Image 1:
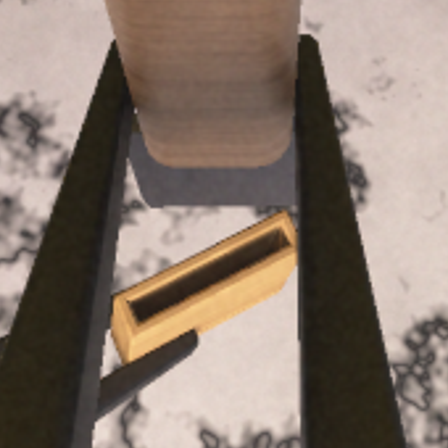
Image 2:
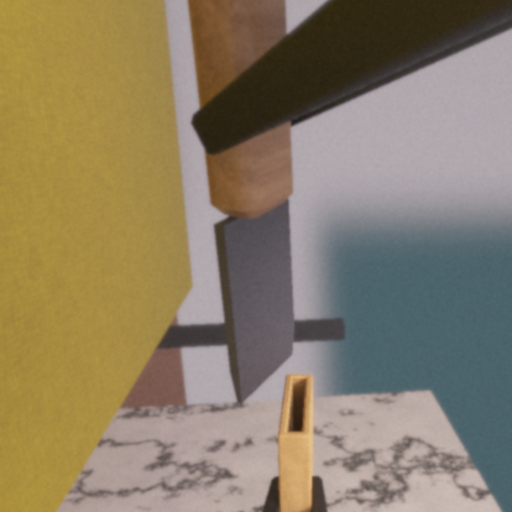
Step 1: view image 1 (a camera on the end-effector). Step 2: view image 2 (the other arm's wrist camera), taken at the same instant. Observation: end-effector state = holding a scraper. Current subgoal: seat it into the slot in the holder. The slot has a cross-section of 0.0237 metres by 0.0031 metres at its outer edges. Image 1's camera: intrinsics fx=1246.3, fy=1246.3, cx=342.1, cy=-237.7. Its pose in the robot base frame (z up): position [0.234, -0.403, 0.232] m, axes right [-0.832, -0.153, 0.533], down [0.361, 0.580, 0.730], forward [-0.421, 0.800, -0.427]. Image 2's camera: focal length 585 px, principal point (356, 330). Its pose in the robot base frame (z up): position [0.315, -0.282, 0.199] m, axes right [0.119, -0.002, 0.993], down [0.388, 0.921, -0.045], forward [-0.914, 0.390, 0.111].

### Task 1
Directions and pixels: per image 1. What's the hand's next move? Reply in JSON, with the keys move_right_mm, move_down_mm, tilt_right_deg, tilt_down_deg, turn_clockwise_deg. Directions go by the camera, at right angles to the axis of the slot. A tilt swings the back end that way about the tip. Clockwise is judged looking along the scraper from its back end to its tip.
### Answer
{"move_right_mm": -1.3, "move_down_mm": 8.7, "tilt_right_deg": 7, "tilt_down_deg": -2, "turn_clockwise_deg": -27}

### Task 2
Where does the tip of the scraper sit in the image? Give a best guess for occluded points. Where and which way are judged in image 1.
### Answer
(227, 202)

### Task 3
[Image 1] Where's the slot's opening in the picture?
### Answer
(212, 271)

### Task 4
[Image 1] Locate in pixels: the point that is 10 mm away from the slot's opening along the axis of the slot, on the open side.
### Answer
(218, 254)

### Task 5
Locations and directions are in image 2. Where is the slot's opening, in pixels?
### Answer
(297, 401)

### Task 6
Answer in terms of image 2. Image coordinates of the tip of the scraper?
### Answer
(266, 377)

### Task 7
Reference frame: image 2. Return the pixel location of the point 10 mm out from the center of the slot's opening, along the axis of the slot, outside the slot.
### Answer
(296, 360)

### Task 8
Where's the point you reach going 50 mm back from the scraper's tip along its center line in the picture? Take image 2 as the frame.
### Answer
(249, 151)

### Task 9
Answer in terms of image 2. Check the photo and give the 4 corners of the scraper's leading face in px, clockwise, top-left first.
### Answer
(237, 402), (288, 353), (292, 354), (241, 404)

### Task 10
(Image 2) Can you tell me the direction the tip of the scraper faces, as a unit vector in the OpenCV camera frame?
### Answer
[-0.01, 0.87, 0.49]

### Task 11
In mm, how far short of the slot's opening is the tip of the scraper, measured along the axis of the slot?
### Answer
3.3 mm

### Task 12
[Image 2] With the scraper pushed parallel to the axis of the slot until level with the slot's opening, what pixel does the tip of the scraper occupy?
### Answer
(267, 390)

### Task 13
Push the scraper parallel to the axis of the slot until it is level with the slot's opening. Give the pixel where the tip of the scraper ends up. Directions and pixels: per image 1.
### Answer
(224, 208)
